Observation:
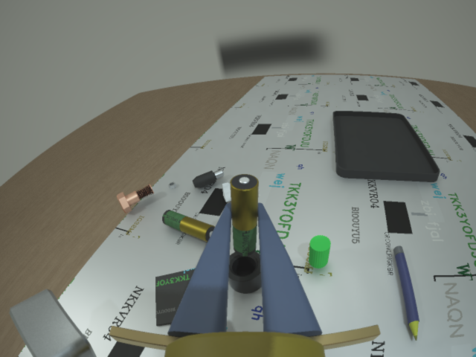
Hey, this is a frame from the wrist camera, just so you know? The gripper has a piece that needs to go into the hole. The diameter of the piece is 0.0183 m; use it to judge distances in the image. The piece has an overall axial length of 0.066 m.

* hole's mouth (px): (243, 264)
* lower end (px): (244, 247)
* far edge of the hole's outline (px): (241, 255)
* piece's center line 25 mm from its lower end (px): (244, 226)
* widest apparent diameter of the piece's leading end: 23 px
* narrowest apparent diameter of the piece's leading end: 17 px
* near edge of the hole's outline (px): (245, 274)
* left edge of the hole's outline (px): (231, 267)
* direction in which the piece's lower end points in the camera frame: [0.02, 0.83, 0.56]
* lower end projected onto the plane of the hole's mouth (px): (247, 256)
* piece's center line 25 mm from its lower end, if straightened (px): (239, 226)
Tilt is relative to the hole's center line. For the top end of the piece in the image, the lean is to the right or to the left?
right
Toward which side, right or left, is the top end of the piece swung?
right
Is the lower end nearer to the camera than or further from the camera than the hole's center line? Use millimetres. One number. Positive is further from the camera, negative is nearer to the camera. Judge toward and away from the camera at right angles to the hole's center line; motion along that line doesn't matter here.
7.2
